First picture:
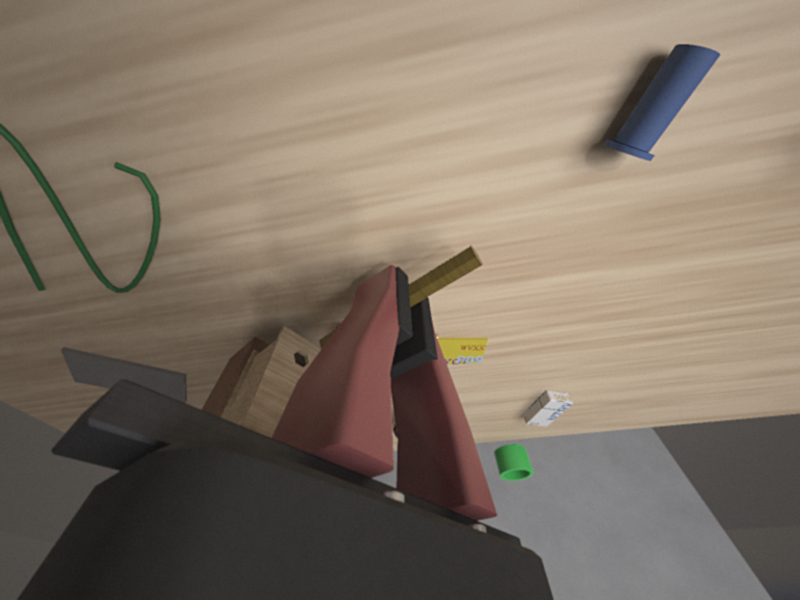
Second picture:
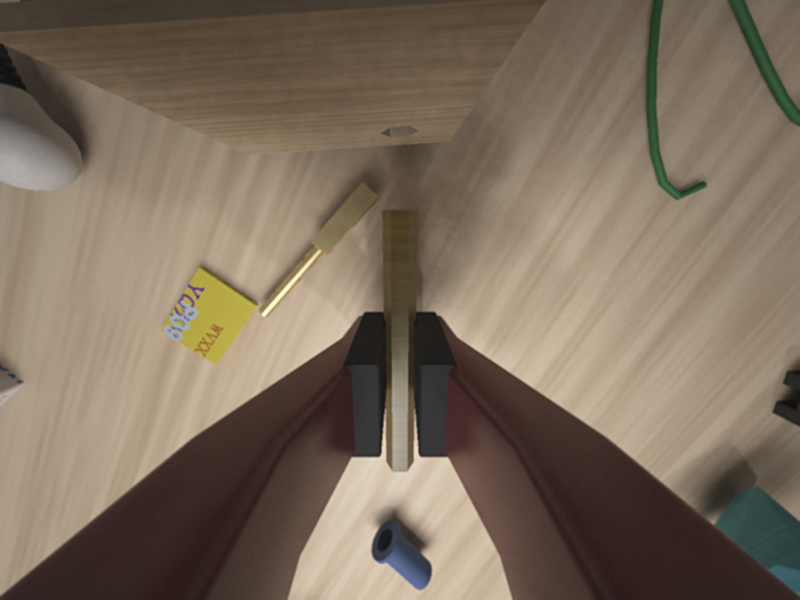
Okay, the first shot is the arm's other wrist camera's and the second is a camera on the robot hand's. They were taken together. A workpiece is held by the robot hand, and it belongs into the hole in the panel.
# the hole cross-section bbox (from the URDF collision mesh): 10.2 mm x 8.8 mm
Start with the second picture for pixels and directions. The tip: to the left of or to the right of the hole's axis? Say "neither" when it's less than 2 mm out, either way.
neither

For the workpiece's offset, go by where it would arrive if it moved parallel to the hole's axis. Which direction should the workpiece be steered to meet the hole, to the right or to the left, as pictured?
It should be steered to the right.

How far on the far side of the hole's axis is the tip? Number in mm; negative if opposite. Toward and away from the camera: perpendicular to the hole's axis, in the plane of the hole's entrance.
-1.4

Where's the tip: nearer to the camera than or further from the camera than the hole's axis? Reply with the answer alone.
Nearer

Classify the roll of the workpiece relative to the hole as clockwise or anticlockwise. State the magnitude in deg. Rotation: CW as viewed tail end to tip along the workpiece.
1° anticlockwise

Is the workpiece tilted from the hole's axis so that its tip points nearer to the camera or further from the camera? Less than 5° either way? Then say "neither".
neither

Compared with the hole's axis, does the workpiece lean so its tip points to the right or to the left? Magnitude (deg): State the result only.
4° right

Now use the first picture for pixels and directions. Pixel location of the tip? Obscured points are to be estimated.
(326, 345)

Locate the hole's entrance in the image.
(301, 358)

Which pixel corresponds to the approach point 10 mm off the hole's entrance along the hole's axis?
(313, 350)

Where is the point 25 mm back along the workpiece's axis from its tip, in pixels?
(363, 323)

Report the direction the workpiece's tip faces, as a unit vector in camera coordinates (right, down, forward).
[-0.79, 0.48, 0.39]

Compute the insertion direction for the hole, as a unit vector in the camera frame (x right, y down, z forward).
[-0.75, 0.51, 0.42]

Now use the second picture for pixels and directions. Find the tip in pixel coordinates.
(399, 210)

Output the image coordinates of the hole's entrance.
(399, 132)

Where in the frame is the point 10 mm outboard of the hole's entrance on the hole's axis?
(402, 173)

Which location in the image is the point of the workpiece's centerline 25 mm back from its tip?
(399, 297)

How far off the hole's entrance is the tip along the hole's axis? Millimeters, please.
19.5 mm

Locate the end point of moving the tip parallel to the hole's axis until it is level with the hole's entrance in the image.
(395, 130)

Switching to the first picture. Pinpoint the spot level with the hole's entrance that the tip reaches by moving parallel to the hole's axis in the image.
(302, 361)
